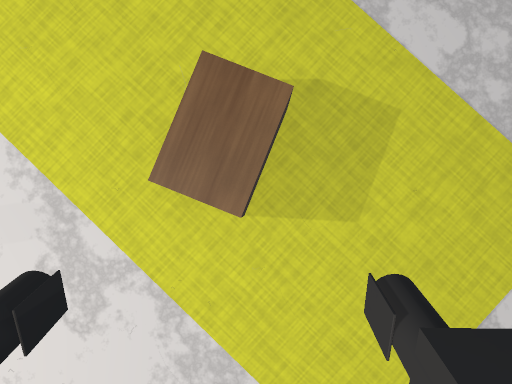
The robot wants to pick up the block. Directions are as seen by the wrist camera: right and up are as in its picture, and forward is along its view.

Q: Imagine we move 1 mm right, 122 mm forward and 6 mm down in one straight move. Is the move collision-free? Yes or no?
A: Yes
